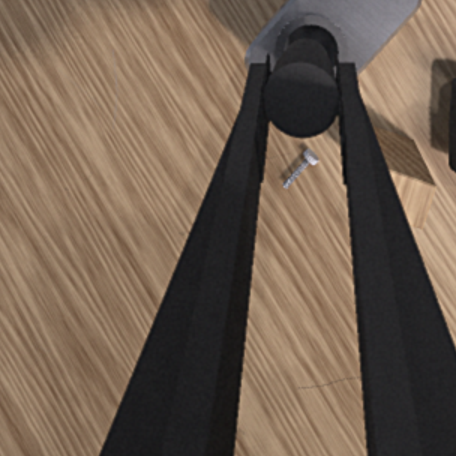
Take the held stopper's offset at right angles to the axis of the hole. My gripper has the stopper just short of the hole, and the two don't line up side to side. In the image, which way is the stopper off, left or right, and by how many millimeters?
Left, 1.8 mm

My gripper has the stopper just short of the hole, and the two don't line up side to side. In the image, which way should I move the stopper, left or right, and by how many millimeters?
Right, 1.8 mm

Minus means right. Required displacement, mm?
-1.8 mm

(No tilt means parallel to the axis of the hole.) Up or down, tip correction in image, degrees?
Down 2°

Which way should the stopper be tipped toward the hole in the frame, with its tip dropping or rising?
dropping

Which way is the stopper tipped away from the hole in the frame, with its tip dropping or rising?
rising

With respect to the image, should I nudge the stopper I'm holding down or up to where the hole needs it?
up

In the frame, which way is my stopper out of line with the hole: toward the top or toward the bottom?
bottom
